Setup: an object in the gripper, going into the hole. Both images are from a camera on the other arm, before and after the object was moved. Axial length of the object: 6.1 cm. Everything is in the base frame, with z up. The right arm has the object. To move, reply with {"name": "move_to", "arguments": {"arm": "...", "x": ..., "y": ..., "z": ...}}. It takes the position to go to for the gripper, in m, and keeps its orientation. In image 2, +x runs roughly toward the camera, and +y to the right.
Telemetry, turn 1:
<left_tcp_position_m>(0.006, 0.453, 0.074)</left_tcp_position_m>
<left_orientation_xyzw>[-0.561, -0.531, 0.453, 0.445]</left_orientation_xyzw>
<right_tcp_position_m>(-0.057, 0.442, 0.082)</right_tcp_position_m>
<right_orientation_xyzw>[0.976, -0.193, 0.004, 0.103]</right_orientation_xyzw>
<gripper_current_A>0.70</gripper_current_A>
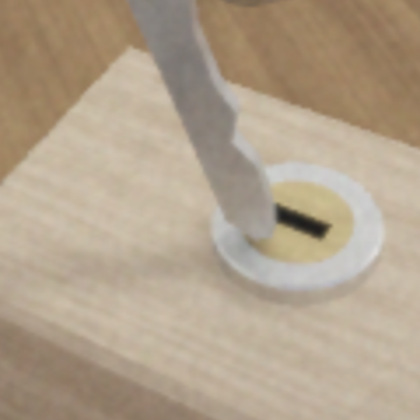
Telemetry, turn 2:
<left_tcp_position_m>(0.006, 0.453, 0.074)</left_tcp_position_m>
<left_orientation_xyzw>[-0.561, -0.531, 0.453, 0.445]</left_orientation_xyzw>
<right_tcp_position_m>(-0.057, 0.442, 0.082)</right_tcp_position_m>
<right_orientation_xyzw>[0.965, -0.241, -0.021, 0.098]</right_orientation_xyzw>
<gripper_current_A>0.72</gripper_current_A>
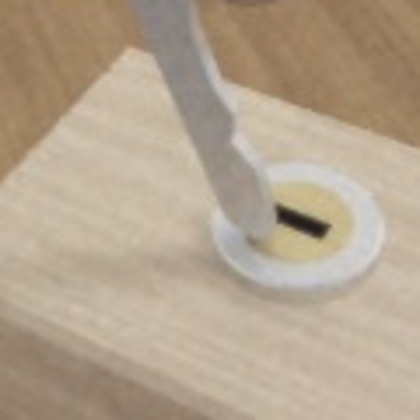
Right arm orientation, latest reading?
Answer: [0.965, -0.241, -0.021, 0.098]
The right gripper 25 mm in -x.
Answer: {"name": "move_to", "arguments": {"arm": "right", "x": -0.082, "y": 0.442, "z": 0.082}}
